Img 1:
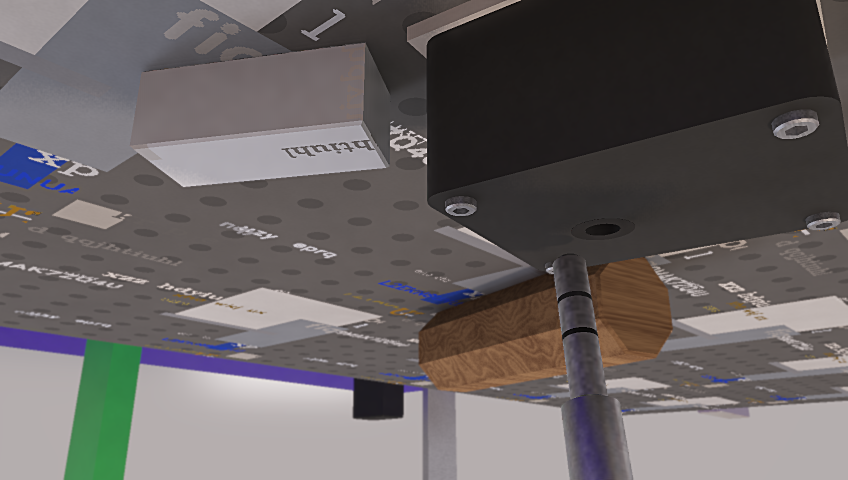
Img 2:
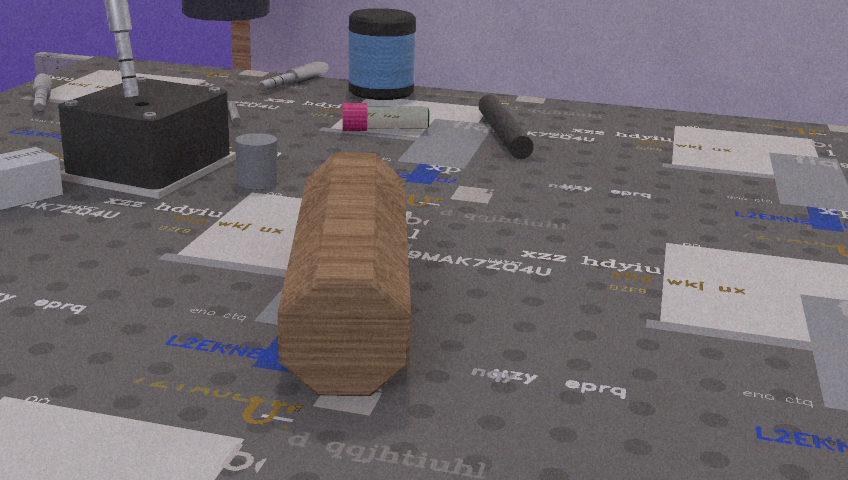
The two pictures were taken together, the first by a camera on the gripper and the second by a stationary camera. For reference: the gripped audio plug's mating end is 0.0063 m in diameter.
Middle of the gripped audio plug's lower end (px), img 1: [568, 259]
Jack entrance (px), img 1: [602, 229]
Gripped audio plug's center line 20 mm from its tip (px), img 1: [582, 352]
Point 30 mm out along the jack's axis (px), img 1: [618, 388]
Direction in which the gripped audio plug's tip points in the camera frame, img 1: [0.01, -0.81, 0.58]
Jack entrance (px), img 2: [142, 104]
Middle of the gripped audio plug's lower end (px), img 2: [132, 98]
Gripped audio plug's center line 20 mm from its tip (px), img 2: [124, 53]
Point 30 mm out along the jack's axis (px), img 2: [137, 38]
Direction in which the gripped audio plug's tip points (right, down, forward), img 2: [0.12, 0.98, 0.16]
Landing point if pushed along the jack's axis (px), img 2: [133, 108]
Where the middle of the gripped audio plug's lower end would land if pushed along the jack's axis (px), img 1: [566, 238]
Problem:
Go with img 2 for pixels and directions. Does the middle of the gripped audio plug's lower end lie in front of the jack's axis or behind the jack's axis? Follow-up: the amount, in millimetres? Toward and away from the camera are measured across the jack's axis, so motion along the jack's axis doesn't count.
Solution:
In front, 6.5 mm
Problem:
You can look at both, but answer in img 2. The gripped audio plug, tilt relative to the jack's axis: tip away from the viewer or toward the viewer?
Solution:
Toward
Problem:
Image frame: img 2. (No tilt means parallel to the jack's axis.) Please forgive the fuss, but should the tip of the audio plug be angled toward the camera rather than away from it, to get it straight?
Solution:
No
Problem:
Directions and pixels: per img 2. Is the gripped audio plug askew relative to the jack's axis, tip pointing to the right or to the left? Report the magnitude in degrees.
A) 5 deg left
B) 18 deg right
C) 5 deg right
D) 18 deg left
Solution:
C
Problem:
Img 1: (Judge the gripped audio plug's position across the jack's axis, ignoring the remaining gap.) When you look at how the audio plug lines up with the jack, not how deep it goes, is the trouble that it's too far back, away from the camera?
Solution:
Yes
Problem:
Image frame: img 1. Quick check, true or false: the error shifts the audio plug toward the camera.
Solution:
False
